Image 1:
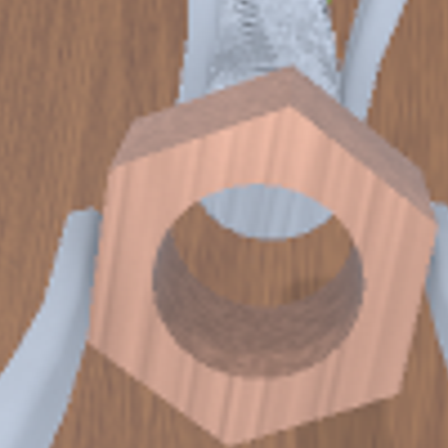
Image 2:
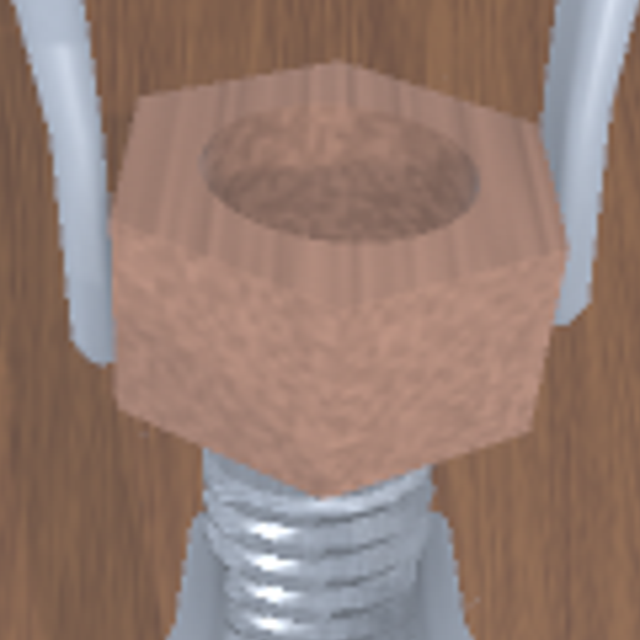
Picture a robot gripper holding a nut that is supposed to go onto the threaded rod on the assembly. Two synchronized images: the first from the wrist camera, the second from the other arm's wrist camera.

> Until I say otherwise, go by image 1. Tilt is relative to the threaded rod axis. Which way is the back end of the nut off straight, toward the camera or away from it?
Toward the camera, by 9.0°.
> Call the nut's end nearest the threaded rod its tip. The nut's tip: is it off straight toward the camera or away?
Away, by 9.0°.
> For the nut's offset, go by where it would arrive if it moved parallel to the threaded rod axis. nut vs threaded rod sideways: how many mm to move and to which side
1.2 mm, right
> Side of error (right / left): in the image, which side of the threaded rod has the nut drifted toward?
Left
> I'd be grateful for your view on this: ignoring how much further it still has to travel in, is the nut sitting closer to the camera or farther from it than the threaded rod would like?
farther
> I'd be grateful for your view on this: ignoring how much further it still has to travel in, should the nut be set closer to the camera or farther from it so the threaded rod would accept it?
closer
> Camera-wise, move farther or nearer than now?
Nearer
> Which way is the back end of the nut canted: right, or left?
It's canted left.
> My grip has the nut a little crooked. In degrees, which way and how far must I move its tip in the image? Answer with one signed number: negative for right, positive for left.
2.3°
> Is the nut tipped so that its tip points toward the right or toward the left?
Its tip points toward the right.
